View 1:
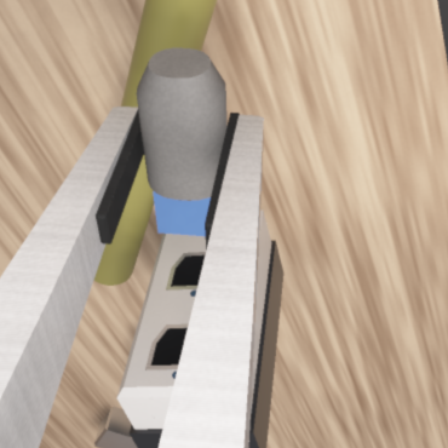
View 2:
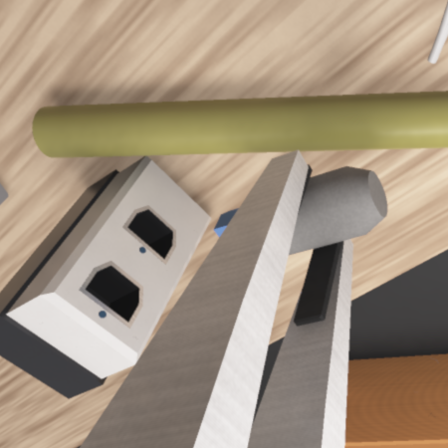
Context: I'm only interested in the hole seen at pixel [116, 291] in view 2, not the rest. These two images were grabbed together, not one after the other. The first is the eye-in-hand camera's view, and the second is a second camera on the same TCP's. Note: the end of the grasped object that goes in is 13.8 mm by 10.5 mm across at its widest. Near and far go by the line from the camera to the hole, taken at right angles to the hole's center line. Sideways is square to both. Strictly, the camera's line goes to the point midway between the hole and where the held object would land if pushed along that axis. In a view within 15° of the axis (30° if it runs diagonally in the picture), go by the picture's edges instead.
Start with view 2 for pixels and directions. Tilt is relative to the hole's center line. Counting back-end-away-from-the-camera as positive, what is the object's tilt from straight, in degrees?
5.5 degrees

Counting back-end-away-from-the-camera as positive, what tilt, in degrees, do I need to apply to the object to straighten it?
-5.5 degrees

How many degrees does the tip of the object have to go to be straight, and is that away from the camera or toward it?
5.5°, away from the camera

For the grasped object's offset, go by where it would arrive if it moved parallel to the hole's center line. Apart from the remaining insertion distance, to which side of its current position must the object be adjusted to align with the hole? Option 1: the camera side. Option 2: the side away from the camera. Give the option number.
1

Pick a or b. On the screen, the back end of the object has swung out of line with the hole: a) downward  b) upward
a

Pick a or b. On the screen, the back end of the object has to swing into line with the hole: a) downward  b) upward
b

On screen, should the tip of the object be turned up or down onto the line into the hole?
down
